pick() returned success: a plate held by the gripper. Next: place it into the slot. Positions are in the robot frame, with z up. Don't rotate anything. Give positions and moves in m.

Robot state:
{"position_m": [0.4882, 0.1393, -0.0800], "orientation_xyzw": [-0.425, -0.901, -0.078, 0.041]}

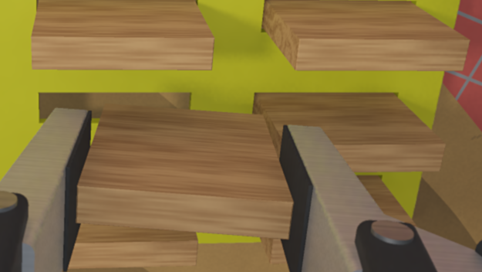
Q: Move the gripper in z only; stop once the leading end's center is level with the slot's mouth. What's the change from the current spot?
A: [0.0000, 0.0000, -0.0122]
